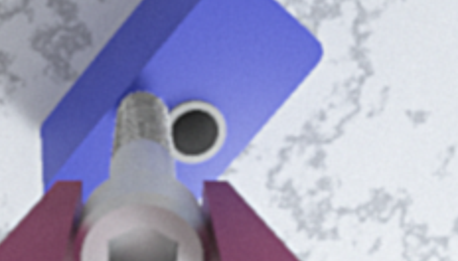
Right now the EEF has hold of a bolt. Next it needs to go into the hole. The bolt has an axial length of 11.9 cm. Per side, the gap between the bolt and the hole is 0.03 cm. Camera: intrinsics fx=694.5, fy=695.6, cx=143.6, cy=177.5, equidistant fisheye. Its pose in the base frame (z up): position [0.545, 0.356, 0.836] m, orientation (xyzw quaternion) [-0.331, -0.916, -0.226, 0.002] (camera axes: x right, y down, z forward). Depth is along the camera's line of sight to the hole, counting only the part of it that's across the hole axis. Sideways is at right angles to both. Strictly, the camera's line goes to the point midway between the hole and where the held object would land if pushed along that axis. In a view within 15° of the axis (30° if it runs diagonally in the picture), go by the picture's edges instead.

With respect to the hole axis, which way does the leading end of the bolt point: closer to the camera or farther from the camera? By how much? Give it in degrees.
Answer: 8° farther

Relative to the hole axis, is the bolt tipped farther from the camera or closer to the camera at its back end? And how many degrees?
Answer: 8° closer

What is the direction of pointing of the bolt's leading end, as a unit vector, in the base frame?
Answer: [-0.08, 0.15, -0.99]

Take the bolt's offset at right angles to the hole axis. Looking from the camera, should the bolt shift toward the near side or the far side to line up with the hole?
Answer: Far side

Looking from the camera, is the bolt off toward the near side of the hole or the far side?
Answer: Near side

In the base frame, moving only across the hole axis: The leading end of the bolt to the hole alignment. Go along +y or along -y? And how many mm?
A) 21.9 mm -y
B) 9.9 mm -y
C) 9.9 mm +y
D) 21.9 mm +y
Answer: D

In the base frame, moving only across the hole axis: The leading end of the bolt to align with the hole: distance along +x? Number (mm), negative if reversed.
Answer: -10.8

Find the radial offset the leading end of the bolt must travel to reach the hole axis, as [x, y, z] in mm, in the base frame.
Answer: [-10.8, 21.9, 0.0]

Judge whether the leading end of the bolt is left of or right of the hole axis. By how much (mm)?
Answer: 14.6 mm left

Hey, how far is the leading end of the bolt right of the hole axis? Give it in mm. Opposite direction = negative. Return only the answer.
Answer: -14.6

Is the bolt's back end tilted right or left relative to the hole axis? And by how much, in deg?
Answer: 6° left

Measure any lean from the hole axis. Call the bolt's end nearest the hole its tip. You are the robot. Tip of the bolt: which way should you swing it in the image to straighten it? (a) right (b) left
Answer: b

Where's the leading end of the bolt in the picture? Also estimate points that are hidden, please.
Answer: [142, 115]

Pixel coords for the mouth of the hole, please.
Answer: [194, 133]

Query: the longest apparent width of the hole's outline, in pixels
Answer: 51

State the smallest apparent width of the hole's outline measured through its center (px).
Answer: 46

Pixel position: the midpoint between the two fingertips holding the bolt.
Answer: [142, 206]

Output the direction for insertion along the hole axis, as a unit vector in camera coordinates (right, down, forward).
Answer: [-0.15, -0.41, 0.90]

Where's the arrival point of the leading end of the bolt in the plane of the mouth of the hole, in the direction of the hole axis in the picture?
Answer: [140, 110]
